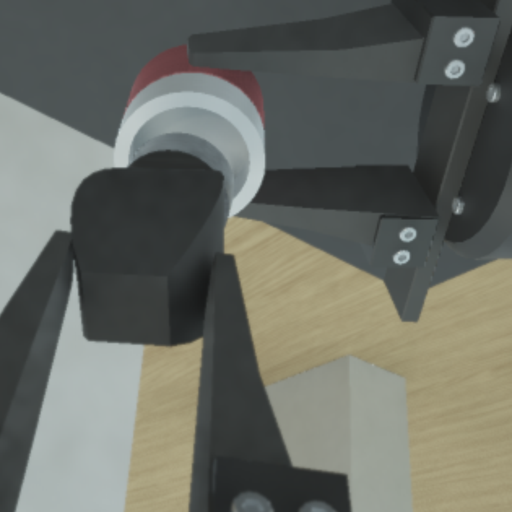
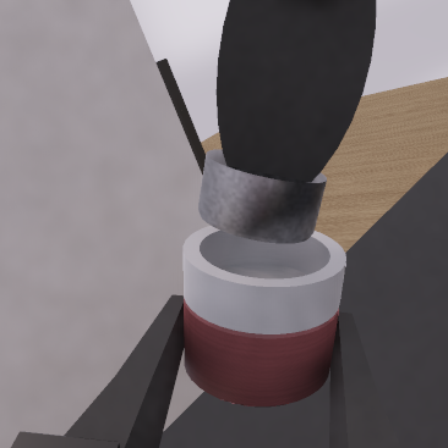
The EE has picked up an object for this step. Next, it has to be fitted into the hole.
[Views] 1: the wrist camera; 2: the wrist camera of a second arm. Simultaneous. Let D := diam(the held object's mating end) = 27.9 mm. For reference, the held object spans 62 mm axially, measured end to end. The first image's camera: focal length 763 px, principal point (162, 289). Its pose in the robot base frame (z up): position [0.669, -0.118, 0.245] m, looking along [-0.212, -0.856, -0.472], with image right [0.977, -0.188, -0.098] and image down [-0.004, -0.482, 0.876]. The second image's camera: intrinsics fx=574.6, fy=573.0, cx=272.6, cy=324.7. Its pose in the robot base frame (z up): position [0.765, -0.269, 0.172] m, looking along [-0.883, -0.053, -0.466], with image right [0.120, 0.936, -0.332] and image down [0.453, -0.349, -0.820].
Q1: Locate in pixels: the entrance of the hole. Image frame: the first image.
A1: (188, 163)
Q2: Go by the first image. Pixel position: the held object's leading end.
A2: (180, 183)
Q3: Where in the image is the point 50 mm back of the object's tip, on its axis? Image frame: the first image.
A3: (139, 278)
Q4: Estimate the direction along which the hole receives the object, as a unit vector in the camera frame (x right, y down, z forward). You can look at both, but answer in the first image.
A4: [0.09, -0.61, 0.78]
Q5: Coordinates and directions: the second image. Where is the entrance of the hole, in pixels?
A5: (265, 249)
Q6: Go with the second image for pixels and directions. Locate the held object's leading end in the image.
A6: (255, 223)
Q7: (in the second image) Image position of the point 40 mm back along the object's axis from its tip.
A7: (292, 39)
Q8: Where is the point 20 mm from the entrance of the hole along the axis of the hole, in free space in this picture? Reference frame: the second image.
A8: (271, 166)
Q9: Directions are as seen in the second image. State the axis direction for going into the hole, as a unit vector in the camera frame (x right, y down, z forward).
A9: [-0.07, 0.86, 0.51]
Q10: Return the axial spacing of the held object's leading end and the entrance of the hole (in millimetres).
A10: 5.8 mm
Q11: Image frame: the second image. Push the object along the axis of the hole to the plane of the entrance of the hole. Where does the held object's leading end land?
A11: (254, 246)
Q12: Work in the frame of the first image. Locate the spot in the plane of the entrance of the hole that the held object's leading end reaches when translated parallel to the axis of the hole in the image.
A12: (182, 172)
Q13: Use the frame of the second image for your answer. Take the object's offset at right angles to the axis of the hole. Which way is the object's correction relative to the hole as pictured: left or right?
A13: Right
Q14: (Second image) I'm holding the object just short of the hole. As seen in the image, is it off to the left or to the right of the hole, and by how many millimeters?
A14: To the left, 2.7 mm
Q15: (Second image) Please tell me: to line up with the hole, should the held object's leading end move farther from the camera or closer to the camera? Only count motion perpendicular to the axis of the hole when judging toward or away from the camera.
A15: Closer
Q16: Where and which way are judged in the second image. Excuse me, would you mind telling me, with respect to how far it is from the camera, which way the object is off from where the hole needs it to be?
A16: Too far from the camera
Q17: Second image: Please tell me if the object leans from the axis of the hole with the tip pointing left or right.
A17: Left
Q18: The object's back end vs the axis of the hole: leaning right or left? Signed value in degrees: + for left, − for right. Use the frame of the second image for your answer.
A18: -7.7
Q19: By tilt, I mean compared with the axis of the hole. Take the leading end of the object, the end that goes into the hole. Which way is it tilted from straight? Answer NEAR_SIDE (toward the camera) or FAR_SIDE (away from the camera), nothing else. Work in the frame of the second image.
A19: NEAR_SIDE
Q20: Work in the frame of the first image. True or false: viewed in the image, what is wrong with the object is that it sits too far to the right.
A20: False
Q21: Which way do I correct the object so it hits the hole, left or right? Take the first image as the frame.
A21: right
